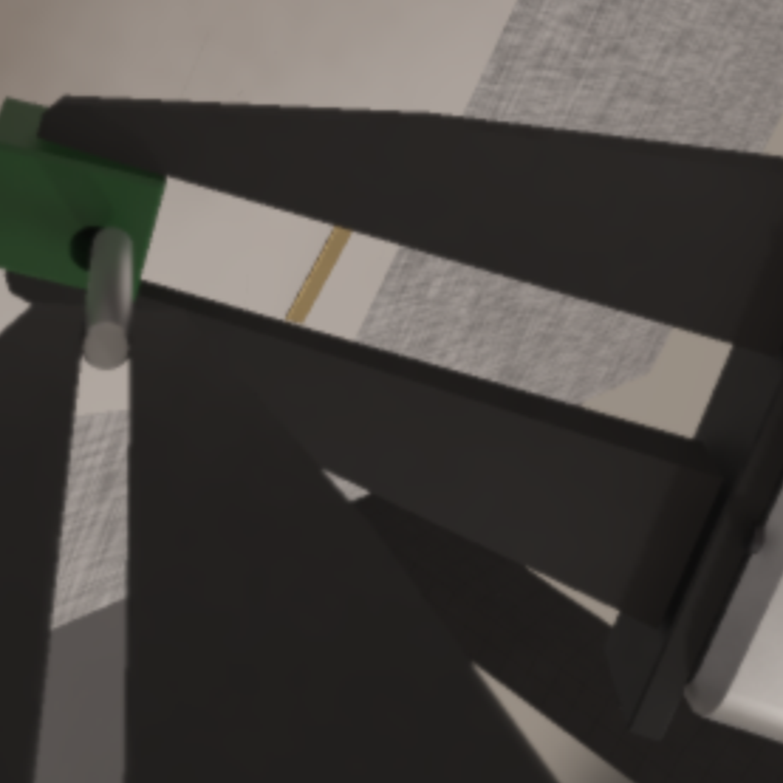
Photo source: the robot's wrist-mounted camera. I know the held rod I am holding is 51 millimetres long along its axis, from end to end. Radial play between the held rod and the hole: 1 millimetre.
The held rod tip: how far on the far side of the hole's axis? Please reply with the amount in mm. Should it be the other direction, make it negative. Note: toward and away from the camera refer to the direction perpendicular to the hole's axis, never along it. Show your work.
Leading end at (112, 245), hole at (93, 249)
Gap along the axis ≈ 2.9 mm
Pushed straight in, it lands at (112, 239)
Its miss has a component of 11.4 px closer to the camera
Scale that way ≈ 5.49 px/mm
Offset = 11.4 / 5.49 = 2.1 mm
=> -2.1
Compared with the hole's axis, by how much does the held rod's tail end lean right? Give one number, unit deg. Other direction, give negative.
0
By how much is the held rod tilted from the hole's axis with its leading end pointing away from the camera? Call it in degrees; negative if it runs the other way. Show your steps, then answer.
If it were straight, the held rod would be seen about 20° from end-on
It's seen about 15° from end-on
Its tail end leans 20 - 15 = 5° closer to the camera, so its leading end points farther from the camera
=> 5
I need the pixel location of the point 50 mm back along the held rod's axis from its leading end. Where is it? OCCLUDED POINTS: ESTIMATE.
(106, 344)
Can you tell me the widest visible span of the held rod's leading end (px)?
39 px
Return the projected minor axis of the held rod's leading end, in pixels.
37 px
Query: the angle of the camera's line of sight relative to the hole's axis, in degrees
21°
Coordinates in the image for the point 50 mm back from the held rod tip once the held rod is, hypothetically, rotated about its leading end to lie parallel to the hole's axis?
(101, 377)
